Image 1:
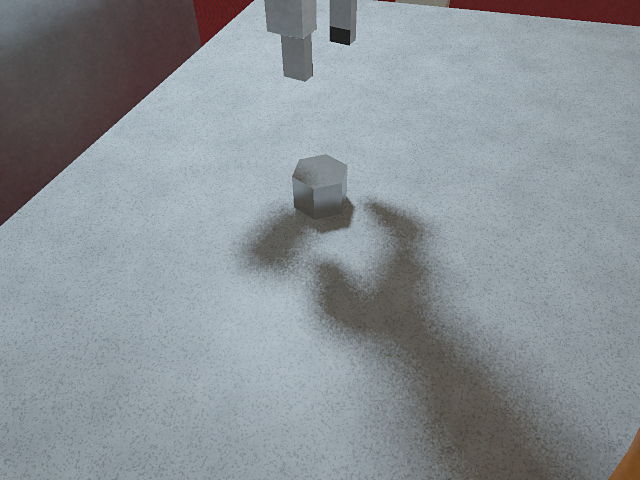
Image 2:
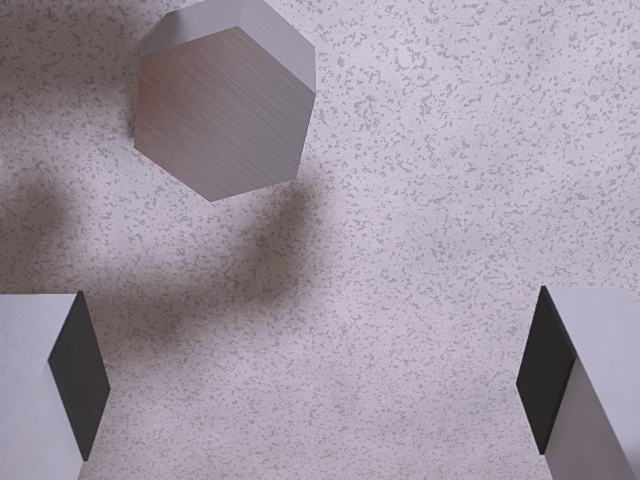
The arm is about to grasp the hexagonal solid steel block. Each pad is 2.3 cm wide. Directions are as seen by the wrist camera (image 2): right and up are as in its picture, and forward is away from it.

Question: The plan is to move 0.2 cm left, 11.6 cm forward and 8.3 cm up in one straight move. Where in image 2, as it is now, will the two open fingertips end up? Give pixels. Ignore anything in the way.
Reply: [206, 48] and [413, 47]

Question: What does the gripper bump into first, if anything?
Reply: The hexagonal solid steel block

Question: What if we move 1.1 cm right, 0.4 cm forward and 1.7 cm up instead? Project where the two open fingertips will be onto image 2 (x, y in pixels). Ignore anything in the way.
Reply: [171, 239] and [584, 235]
